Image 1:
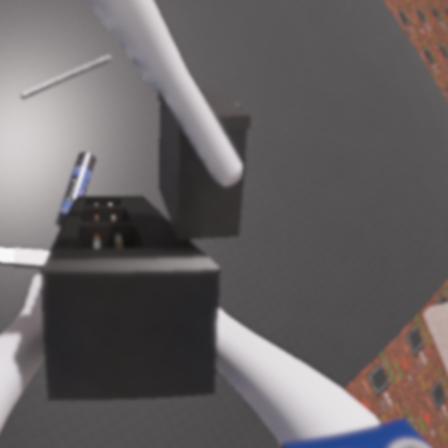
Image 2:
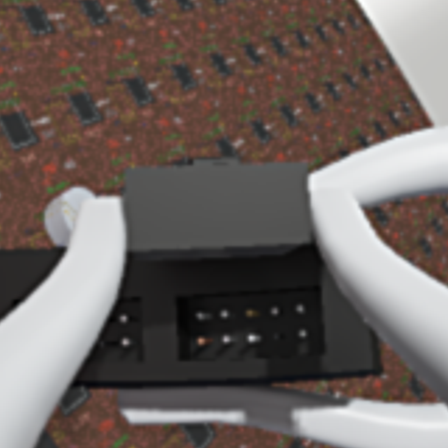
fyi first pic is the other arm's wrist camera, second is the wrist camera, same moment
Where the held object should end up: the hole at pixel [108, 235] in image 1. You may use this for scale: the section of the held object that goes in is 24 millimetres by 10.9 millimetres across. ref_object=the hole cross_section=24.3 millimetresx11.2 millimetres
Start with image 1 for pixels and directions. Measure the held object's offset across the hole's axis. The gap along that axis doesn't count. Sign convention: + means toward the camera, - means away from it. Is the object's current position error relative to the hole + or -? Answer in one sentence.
The error is -.

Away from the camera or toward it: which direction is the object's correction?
Toward the camera.

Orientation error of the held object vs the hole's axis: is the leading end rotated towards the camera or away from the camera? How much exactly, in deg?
away, 17°

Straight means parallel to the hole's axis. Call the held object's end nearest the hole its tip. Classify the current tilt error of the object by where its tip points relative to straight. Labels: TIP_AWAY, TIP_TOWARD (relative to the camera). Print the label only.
TIP_AWAY

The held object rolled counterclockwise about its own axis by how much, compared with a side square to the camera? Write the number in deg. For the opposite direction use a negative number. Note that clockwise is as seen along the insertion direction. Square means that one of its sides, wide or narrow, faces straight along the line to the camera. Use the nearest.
12

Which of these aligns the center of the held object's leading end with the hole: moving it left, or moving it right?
left

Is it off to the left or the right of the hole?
right
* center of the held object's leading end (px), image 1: (194, 210)
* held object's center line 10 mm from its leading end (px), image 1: (196, 161)
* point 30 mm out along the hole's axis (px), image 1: (109, 66)
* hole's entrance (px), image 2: (249, 325)
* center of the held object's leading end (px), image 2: (207, 224)
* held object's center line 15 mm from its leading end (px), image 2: (215, 212)
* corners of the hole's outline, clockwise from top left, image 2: (175, 295), (321, 285), (326, 353), (178, 361)
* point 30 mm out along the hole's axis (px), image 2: (207, 320)
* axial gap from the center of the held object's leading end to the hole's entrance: 3.7 mm
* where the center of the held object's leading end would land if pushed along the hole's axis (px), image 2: (212, 227)
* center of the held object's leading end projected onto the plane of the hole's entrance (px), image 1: (194, 229)
